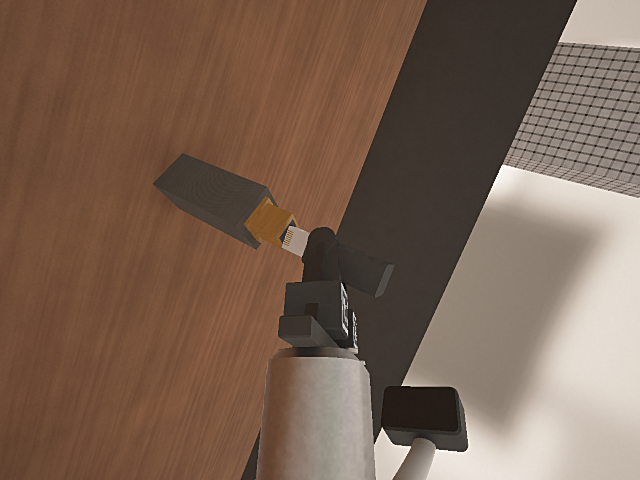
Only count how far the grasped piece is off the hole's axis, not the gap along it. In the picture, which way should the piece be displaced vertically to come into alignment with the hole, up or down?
Up
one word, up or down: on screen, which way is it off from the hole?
down
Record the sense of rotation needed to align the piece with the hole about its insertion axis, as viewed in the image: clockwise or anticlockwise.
clockwise
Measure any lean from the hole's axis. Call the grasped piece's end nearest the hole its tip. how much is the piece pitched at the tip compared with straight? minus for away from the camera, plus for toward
-2.2°
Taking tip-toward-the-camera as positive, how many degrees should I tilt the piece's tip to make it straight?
2.2 degrees
